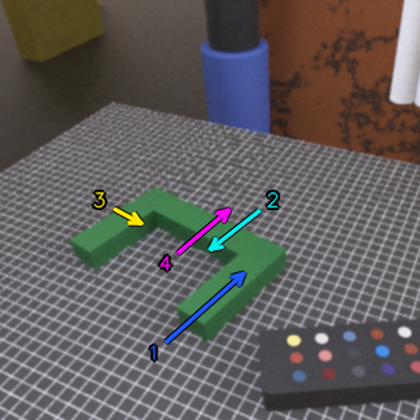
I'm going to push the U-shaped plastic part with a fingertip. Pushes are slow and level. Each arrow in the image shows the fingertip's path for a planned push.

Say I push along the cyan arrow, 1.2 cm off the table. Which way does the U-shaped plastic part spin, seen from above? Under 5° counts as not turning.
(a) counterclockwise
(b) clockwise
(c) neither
b
